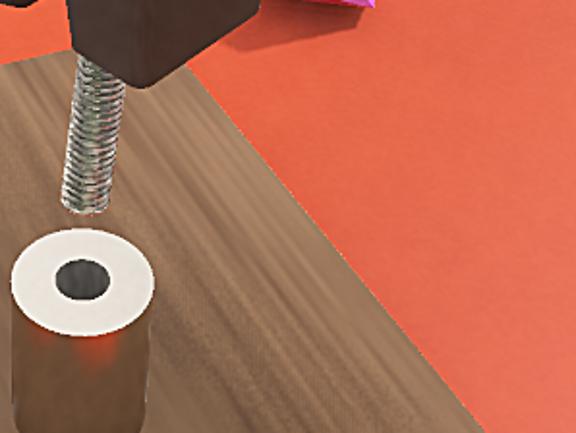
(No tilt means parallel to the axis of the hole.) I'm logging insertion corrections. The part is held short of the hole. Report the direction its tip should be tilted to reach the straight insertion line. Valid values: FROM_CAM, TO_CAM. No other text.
FROM_CAM

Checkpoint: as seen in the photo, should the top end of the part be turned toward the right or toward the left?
left

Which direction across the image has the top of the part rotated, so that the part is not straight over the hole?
Right

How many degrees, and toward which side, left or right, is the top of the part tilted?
5 degrees, right

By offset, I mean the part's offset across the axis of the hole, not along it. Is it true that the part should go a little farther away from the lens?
Yes

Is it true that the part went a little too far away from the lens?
No
